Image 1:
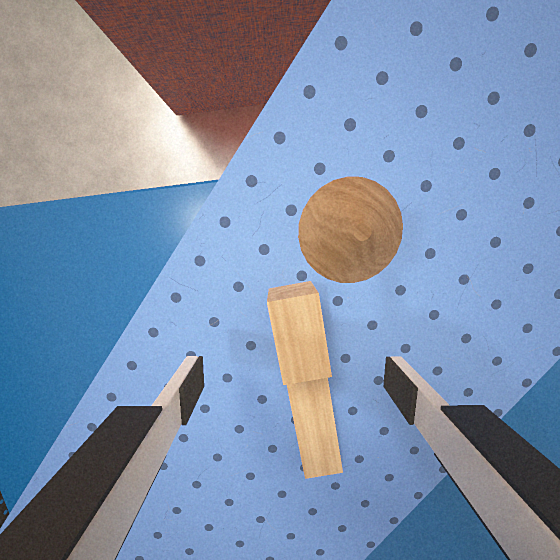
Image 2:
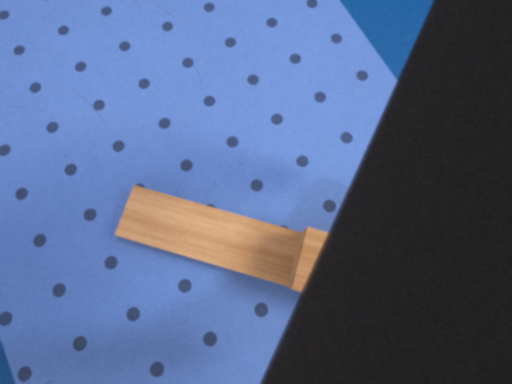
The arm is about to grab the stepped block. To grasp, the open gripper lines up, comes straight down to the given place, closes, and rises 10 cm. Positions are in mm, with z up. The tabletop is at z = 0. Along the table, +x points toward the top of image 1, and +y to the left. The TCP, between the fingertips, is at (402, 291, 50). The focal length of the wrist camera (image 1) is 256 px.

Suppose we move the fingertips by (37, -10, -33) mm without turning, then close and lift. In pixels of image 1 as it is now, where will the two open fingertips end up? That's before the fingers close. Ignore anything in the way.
(229, 292) and (382, 293)

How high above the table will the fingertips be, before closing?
17 mm

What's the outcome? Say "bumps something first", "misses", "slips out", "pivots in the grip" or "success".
success
